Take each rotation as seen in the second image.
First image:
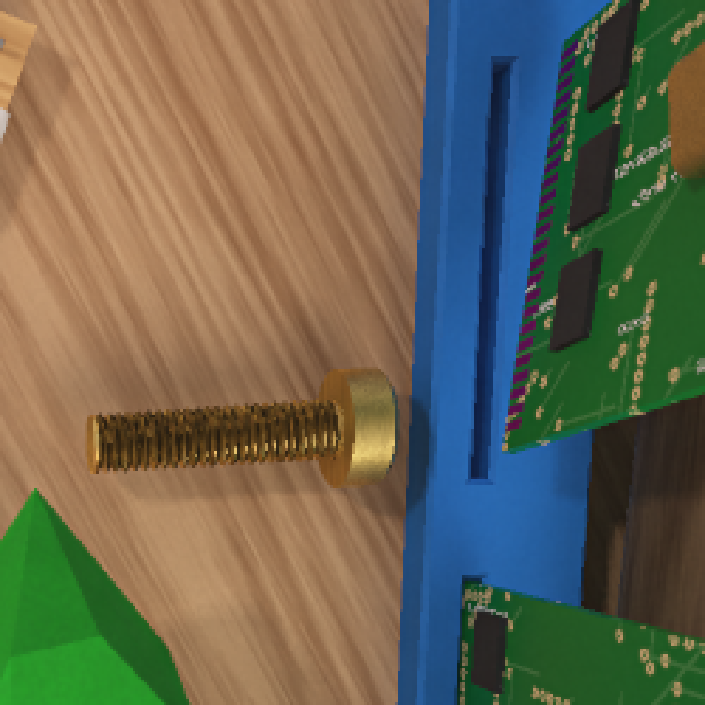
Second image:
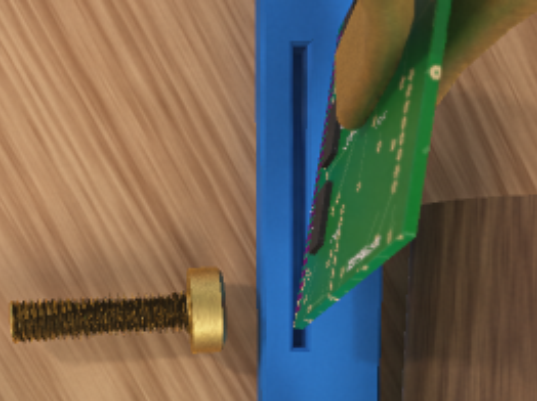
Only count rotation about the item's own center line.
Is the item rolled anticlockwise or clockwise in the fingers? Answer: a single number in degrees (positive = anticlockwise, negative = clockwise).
-10
